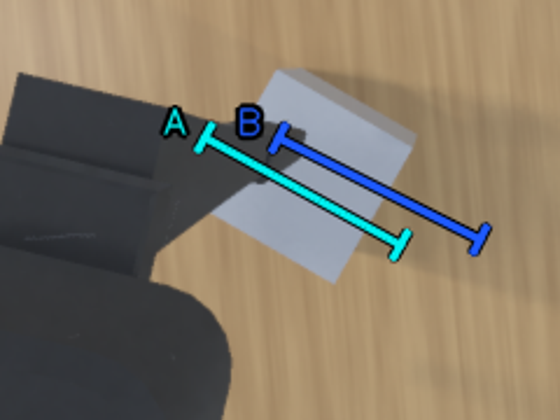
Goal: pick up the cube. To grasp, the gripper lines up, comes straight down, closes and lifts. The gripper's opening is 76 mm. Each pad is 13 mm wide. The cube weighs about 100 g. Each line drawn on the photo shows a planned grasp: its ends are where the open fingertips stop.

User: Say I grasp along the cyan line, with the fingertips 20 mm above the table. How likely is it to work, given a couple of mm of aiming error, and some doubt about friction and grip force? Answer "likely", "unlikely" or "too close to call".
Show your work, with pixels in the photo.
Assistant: Open fingertips: (204, 137) and (400, 245)
Way in: clear.
The fingers overlap it by 28 mm from their tips.
Width at the pads: 48 mm
Once gripped, the pads press on it head-on.
Weight: about 100 g
Center of mass: (316, 167), 10 mm horizontally from the middle of where it's gripped
The pads can hold that.
Answer: likely
